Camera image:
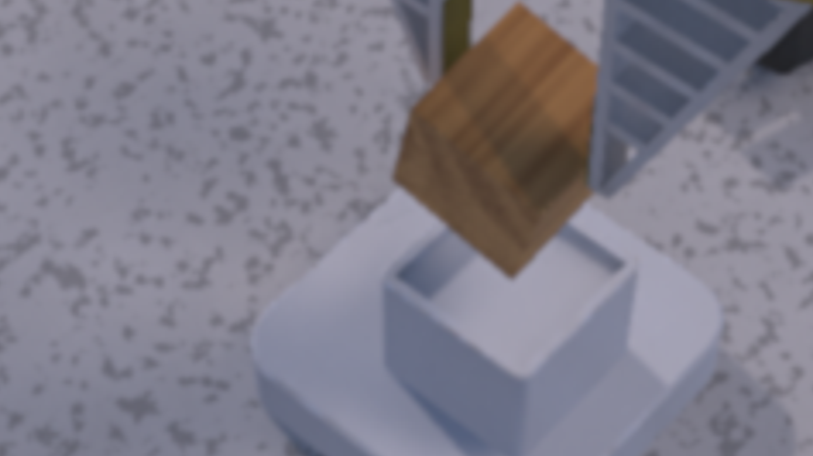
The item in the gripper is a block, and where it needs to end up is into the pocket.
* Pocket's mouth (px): [510, 269]
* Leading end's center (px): [502, 177]
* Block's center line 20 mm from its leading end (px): [525, 116]
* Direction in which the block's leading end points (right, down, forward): [-0.16, 0.35, 0.92]
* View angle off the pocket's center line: 35 degrees
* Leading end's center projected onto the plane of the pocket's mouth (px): [496, 286]
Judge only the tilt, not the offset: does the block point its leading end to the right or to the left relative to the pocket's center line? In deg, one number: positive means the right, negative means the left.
-8
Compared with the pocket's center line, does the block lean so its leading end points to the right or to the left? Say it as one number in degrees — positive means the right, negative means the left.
-8
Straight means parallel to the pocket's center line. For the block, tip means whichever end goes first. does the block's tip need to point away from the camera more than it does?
no
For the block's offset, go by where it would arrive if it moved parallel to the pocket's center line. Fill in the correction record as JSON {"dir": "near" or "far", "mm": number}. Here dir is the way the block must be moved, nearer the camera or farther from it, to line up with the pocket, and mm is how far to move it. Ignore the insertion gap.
{"dir": "far", "mm": 3.4}
